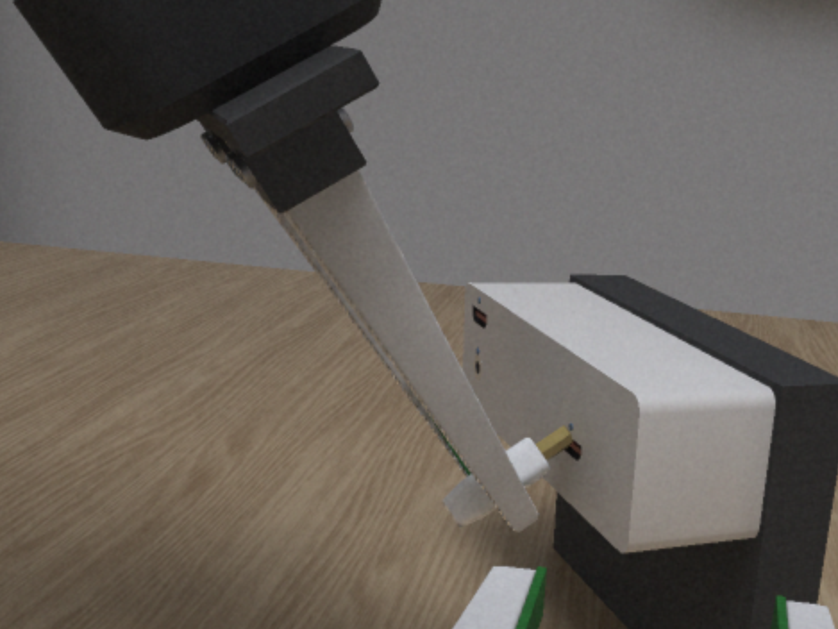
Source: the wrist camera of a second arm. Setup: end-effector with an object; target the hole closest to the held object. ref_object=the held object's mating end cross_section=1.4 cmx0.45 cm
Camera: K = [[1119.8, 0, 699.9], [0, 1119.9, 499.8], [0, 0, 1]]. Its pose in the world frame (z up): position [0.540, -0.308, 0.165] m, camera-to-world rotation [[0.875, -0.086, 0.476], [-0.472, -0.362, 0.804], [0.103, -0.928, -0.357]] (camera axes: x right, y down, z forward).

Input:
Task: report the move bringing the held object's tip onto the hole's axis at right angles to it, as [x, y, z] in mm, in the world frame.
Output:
[0.0, 2.9, -3.8]
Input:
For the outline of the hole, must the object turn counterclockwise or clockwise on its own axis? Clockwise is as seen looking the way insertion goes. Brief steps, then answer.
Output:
Across its leading end, its midline runs from [561, 428] to [572, 443]
Matched to the hole, that would run from [562, 429] to [570, 443]
So it's rolled about 31° counterclockwise
Answer: Clockwise
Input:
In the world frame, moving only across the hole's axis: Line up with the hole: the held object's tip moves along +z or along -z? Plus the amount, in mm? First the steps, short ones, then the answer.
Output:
Move down in the image ≈ 2.6 mm, along [0.00, -0.34, -0.94]
Move farther from the camera ≈ 4.0 mm, along [0.00, 0.94, -0.34]
z: 2.6 × -0.94 + 4.0 × -0.34 = -3.8 mm
Answer: -z, 3.8 mm
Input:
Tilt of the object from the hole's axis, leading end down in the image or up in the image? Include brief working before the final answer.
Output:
Leading end at [566, 436]
30 mm back along its center line: [466, 504]
If it were straight, that would be at [449, 443]
The difference has a component of 62.0 px down in the image
At about 4.15 px/mm, that's 62.0 / 4.15 = 14.9 mm
Its tail end leans asin(14.9 / 30) = 30° that way, so its leading end points up in the image
Answer: Up
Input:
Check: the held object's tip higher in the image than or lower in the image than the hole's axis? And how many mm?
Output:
Higher, 2.6 mm
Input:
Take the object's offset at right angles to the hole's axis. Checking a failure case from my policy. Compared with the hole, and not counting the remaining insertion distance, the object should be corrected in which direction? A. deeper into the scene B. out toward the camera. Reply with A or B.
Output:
A
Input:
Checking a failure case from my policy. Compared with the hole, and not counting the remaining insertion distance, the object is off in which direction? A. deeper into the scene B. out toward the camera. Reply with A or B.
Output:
B
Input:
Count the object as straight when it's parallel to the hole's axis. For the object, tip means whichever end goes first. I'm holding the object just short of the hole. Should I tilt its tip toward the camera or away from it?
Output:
Away from the camera.
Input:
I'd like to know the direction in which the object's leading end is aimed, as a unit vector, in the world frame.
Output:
[0.85, 0.01, 0.53]
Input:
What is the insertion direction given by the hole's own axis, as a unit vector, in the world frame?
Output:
[1.00, 0.00, 0.00]
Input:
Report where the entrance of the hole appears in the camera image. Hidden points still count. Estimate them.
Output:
[570, 446]
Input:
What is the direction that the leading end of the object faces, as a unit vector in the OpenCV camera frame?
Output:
[0.79, -0.57, 0.22]
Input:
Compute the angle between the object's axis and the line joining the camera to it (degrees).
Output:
81°
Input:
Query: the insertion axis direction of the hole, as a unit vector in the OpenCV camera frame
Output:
[0.88, -0.09, 0.48]
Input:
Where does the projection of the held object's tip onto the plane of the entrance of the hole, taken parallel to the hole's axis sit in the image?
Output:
[575, 435]
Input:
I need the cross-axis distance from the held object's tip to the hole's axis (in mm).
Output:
4.8 mm
